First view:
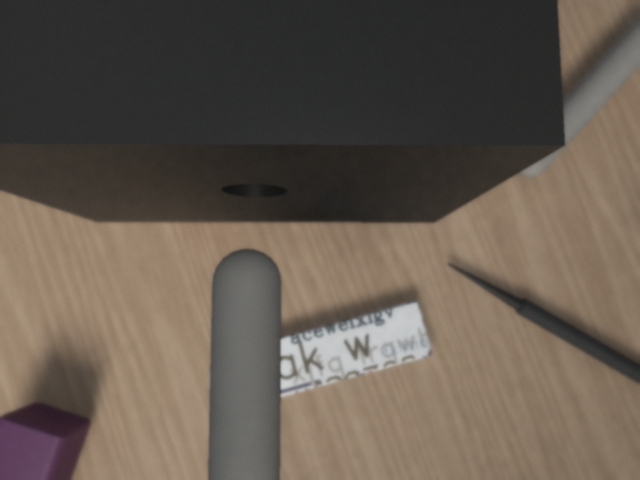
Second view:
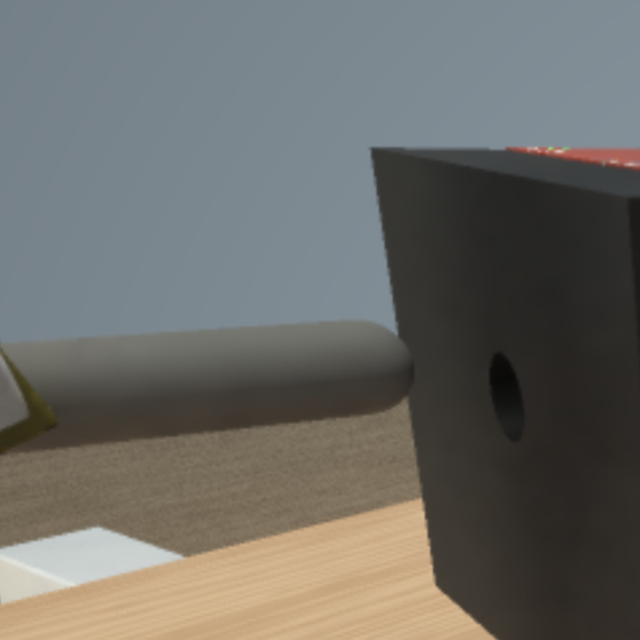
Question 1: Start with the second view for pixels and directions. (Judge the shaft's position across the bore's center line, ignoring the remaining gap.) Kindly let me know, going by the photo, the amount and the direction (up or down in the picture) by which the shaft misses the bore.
Up, 7 mm
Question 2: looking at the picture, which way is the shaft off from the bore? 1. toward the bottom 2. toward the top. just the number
2
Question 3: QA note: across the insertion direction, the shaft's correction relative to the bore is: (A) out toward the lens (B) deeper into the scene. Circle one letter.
B
